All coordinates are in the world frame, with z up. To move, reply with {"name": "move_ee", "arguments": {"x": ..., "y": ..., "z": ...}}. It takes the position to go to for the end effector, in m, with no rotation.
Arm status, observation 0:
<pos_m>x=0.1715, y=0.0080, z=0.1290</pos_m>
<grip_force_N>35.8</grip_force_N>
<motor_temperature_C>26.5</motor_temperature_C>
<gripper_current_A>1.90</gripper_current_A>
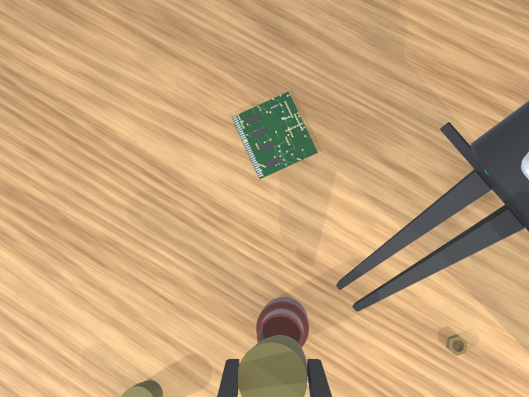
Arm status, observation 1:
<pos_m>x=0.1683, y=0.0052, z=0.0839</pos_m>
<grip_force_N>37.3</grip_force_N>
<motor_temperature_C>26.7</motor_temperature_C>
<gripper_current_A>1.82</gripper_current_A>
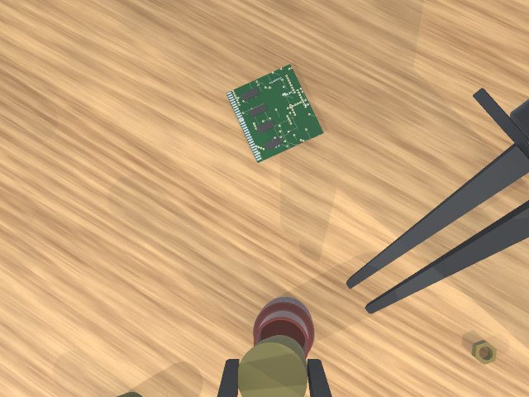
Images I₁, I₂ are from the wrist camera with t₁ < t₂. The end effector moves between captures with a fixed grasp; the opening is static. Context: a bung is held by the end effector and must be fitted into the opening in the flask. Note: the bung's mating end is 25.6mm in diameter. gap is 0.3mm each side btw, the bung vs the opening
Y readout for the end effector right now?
0.0052

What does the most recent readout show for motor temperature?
26.7 C

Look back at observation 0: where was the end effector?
x=0.1715, y=0.0080, z=0.1290
